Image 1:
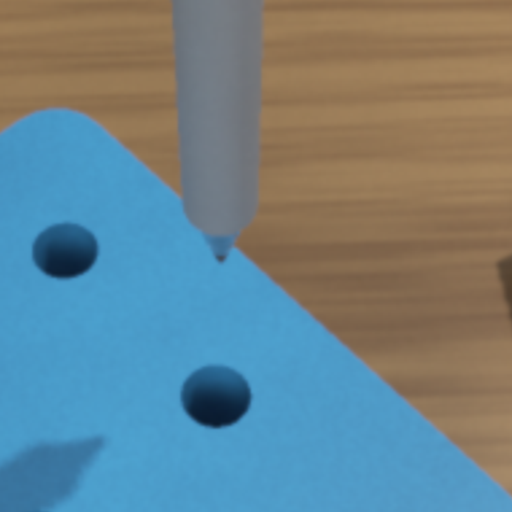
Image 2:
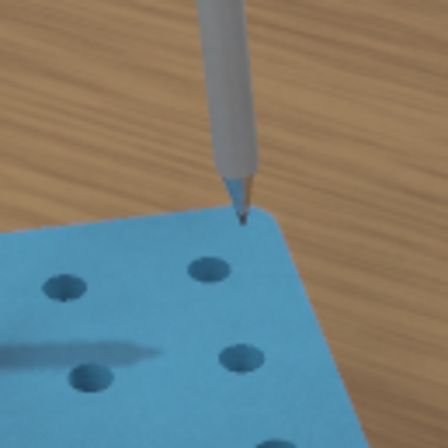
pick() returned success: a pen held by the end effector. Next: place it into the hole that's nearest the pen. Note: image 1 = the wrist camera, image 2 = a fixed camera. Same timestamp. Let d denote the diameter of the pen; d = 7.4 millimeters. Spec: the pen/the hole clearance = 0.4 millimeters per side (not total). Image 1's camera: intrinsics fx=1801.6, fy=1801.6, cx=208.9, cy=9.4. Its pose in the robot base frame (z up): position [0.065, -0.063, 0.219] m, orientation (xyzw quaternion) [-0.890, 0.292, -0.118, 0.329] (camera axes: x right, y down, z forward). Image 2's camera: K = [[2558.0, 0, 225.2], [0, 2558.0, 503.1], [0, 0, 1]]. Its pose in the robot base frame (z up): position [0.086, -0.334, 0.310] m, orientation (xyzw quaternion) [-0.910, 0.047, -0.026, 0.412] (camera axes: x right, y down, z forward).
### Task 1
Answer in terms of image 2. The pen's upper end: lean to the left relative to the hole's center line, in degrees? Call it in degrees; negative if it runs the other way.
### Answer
+5
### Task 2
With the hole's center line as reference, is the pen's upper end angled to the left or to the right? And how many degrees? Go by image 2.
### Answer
5° left
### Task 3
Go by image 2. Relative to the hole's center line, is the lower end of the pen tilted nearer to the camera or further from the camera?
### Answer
Further
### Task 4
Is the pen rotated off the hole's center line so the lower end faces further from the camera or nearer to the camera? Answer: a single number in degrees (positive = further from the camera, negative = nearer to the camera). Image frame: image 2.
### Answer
+6
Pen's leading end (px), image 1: (221, 260)
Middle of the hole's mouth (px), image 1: (216, 396)
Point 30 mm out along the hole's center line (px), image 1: (222, 251)
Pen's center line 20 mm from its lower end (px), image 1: (219, 167)
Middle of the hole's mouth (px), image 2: (241, 358)
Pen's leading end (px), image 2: (243, 225)
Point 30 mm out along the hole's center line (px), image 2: (243, 217)
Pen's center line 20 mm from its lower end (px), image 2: (233, 131)
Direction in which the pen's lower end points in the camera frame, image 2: [0.08, 0.68, 0.73]
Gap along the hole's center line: 28.3 mm
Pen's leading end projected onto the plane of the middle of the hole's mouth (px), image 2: (241, 358)
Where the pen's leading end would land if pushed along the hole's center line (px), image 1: (215, 395)
